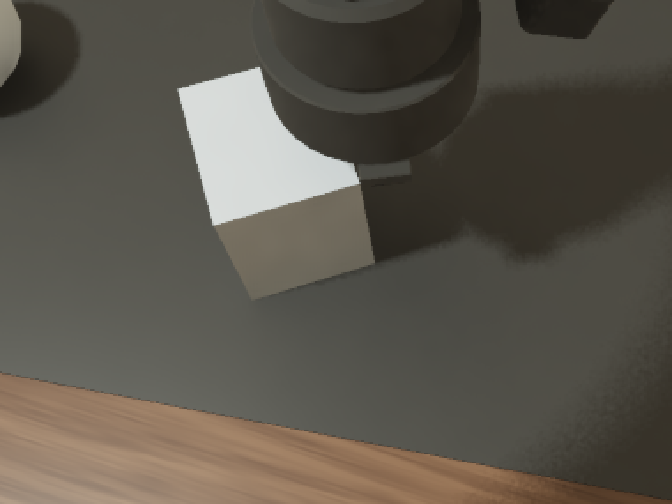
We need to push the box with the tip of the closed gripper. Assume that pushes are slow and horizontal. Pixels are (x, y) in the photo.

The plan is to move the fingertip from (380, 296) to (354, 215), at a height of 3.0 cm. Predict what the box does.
It slides, and turns counterclockwise by about 30° (seen from above).
